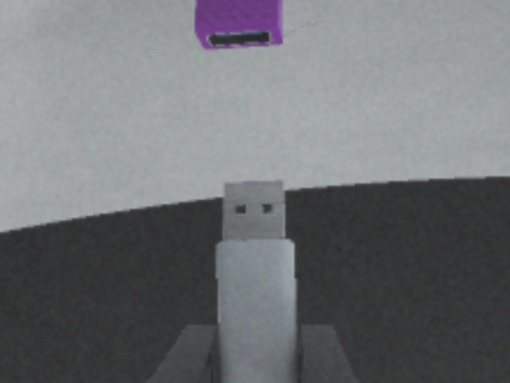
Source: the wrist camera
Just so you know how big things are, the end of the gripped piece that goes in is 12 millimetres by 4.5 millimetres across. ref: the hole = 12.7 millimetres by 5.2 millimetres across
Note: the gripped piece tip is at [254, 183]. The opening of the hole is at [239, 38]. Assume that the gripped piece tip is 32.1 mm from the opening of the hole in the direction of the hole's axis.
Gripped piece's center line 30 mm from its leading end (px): [257, 332]
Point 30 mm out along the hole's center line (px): [238, 172]
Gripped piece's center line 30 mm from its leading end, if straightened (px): [254, 332]
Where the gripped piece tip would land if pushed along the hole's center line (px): [254, 41]
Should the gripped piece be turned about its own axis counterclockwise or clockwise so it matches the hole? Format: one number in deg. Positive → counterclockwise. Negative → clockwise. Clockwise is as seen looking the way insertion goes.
5
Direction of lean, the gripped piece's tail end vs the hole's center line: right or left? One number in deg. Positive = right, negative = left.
1
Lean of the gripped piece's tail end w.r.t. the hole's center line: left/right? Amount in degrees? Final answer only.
Right, 1°
